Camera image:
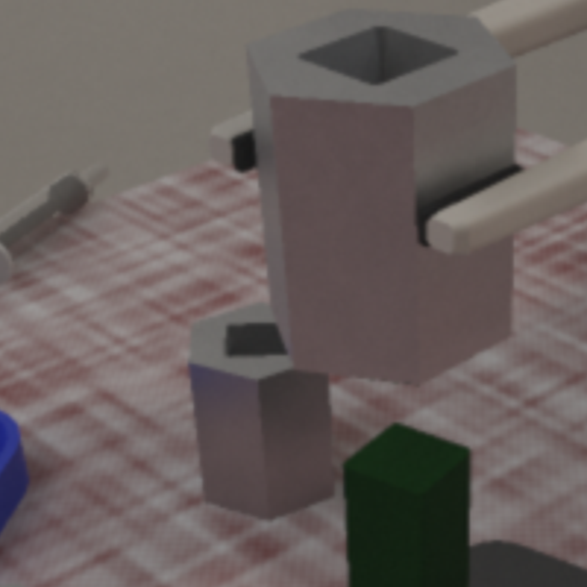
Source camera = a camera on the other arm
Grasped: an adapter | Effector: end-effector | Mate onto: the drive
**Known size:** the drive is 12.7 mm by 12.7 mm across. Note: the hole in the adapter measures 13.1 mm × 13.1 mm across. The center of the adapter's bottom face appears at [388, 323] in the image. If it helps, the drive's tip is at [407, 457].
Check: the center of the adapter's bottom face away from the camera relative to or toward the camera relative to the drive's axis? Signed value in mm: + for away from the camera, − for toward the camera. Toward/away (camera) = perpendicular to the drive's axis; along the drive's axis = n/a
-0.8

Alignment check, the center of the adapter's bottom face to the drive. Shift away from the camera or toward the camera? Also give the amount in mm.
away, 0.8 mm

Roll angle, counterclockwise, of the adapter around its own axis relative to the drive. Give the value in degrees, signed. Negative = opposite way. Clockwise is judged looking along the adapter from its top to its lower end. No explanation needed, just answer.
-12

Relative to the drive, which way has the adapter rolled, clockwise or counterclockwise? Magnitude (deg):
clockwise, 12°

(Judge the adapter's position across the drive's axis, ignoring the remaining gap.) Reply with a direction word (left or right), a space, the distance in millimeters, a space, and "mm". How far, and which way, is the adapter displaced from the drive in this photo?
left 2.0 mm
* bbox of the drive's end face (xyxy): [339, 421, 474, 495]
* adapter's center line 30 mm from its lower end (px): [379, 80]
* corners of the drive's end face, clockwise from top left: [339, 465], [394, 421], [474, 449], [420, 495]
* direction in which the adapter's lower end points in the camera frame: [0.04, 0.76, 0.65]
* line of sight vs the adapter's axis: 61°
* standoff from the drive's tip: 20.1 mm
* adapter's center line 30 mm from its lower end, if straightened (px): [383, 78]
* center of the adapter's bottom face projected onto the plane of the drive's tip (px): [392, 461]
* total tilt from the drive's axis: 1°
